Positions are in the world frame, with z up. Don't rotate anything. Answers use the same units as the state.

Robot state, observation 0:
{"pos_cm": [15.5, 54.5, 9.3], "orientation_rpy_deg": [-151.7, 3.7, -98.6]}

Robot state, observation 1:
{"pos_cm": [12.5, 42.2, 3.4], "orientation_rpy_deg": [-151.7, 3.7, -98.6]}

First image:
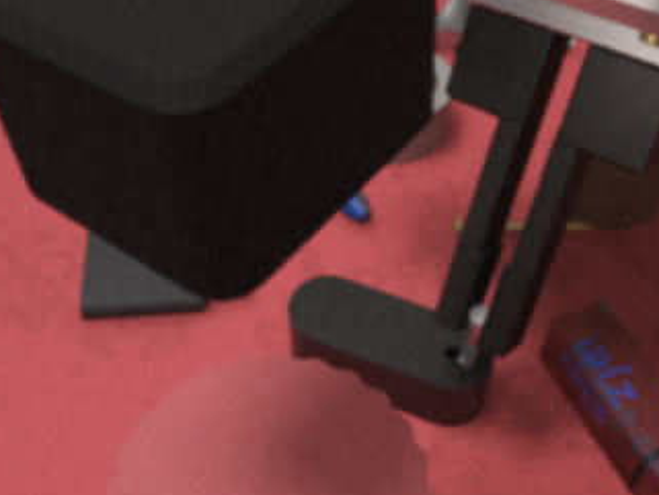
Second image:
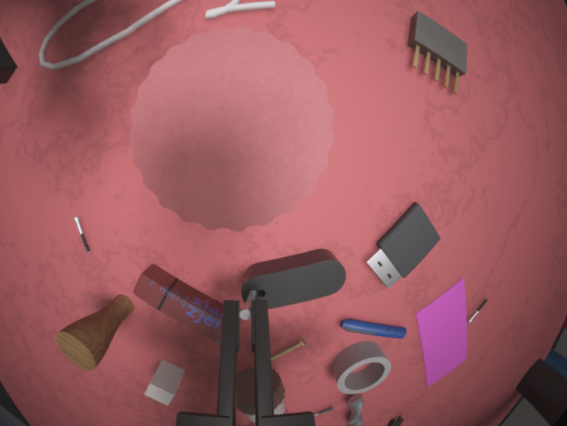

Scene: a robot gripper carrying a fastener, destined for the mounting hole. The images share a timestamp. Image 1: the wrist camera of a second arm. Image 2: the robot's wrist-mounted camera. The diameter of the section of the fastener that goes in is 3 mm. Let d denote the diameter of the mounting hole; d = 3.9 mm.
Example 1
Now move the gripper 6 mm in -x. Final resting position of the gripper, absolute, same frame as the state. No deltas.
[11.9, 42.2, 3.4]
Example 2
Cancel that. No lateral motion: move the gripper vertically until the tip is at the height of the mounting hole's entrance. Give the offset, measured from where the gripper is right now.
[0.0, 0.0, 0.0]
